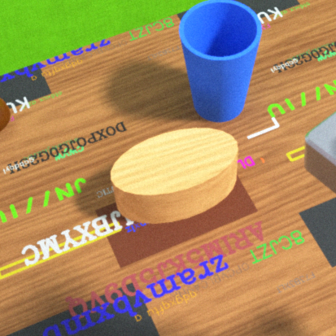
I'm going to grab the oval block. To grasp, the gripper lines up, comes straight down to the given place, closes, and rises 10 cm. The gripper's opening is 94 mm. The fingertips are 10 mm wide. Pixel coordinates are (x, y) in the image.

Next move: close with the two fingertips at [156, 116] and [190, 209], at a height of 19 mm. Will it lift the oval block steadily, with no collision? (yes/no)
yes
